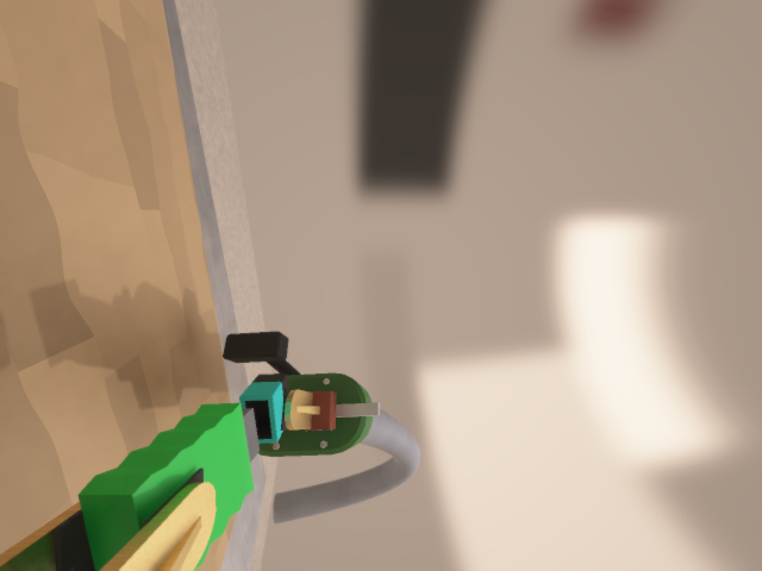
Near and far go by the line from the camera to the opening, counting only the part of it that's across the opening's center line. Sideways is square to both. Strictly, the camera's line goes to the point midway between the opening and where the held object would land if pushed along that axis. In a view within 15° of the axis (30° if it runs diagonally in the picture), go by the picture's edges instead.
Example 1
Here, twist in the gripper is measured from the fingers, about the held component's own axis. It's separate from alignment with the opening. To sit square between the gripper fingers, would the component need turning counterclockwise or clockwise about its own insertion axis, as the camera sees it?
Clockwise
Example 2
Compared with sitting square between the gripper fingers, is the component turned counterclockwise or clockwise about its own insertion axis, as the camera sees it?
Counterclockwise
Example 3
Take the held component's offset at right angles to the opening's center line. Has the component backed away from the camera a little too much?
No
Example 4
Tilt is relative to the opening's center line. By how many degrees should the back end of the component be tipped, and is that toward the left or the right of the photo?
9°, toward the right.
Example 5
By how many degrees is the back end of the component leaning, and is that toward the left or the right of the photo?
9°, toward the left.
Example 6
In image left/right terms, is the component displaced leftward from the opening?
Yes
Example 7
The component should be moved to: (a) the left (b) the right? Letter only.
b
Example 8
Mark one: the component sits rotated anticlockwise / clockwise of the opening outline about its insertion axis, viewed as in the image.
anticlockwise
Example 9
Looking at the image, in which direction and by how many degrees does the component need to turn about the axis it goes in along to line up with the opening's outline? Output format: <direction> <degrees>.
clockwise 4
